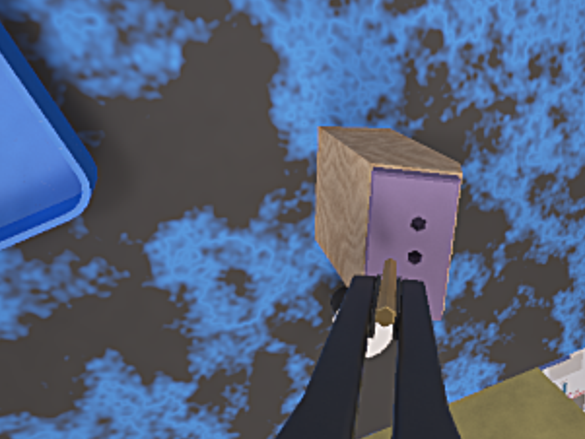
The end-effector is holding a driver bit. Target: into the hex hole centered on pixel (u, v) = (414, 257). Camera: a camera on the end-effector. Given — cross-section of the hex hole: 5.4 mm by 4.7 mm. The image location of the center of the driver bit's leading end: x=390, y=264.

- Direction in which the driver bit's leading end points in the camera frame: [-0.03, -0.14, 0.99]
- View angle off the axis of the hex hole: 22°
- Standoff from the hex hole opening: 0.79 cm
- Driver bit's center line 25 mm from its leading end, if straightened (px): x=385, y=297
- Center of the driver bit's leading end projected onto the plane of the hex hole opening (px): x=391, y=255
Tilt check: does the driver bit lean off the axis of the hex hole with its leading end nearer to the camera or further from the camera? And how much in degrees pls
Further, 14°
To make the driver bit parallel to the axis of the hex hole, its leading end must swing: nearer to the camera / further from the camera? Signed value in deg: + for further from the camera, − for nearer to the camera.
-14
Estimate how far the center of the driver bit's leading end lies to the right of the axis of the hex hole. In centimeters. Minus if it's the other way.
-0.81
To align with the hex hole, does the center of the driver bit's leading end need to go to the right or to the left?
Right
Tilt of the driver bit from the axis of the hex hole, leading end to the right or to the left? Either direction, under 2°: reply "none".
none
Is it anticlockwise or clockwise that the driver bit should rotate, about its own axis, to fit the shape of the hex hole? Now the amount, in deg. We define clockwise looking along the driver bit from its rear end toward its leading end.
Hard to tell from this view: somewhere between 27° clockwise and 10° anticlockwise. A closer look or another angle would help.
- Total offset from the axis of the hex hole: 0.81 cm
